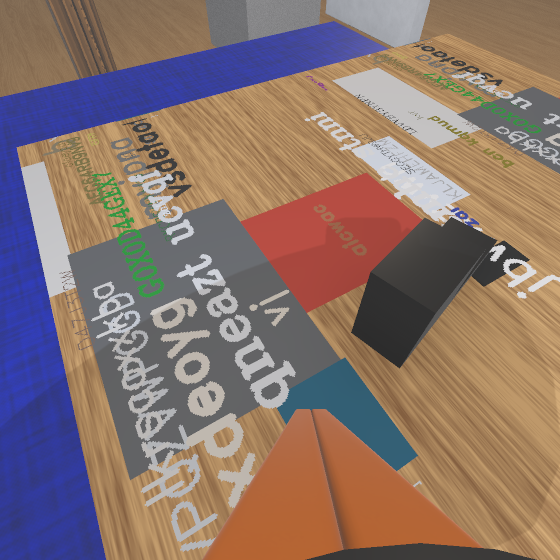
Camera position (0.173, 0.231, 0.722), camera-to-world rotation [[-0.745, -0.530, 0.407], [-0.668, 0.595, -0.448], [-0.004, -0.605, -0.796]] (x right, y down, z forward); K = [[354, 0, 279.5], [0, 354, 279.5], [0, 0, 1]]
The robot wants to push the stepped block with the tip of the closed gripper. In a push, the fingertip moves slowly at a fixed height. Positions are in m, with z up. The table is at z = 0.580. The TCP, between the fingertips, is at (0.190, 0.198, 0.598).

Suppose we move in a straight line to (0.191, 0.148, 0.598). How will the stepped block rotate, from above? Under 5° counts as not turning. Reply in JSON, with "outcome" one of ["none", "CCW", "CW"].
{"outcome": "none"}

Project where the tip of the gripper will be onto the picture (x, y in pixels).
(384, 319)
